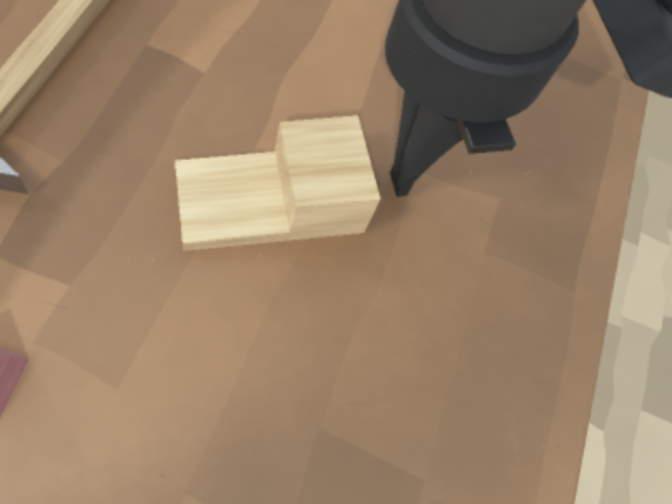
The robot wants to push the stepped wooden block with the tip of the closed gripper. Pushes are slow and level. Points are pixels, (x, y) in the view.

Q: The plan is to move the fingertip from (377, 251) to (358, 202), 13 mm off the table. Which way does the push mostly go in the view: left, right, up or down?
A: up

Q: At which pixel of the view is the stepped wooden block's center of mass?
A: (298, 183)

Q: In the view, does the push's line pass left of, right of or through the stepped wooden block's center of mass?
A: Right of it

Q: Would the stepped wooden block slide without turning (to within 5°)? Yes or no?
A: No
